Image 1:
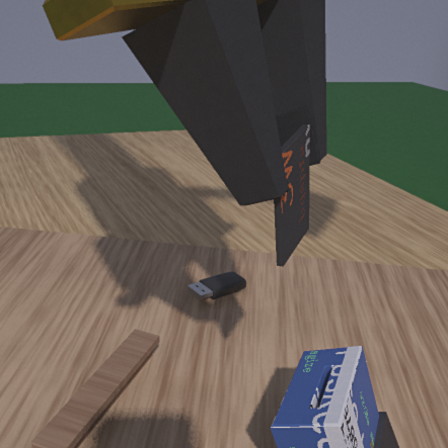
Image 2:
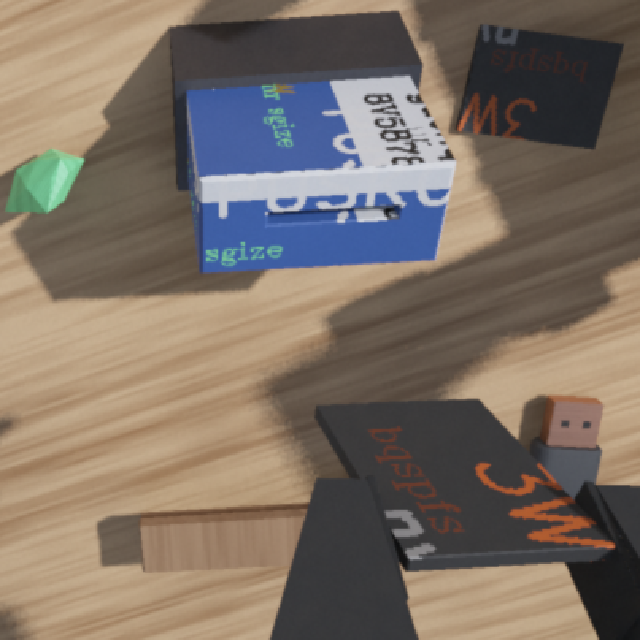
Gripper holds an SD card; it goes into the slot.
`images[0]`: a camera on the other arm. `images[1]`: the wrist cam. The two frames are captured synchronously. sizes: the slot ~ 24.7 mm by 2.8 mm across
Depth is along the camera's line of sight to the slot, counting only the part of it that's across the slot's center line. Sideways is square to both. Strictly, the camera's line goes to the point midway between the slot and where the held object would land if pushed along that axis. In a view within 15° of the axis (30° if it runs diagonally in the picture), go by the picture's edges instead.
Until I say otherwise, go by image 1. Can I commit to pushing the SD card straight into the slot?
Not yet. Swing the SD card's tail end 12.6° to the left and 12.7° further from the camera, pivoting on its leading end. Roll it 6.0° anticlockwise, as seen from its tail end. Shift the SD card 3.5 mm to the left. Then guide it straight in.
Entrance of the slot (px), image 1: [322, 385]
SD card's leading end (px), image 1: [293, 246]
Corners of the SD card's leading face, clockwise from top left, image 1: [302, 228], [309, 228], [283, 267], [276, 266]
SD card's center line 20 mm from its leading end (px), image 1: [292, 183]
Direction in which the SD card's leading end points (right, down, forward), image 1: [0.12, 0.76, 0.63]
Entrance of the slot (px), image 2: [333, 215]
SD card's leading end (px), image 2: [396, 407]
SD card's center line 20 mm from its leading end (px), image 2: [461, 492]
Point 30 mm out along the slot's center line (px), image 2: [368, 323]
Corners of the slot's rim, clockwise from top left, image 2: [267, 213], [400, 205], [398, 217], [267, 225]
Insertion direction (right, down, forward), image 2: [0.01, -0.64, 0.77]
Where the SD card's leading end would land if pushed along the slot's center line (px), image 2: [329, 201]
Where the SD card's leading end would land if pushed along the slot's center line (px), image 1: [332, 383]
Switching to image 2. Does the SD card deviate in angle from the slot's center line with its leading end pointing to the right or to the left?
Left
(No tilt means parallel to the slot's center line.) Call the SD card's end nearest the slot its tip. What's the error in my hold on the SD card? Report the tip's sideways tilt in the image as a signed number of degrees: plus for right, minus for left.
-12.1°
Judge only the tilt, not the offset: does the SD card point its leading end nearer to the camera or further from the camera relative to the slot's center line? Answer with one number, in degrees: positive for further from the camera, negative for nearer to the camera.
13.2
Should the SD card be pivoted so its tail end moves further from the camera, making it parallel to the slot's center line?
Yes
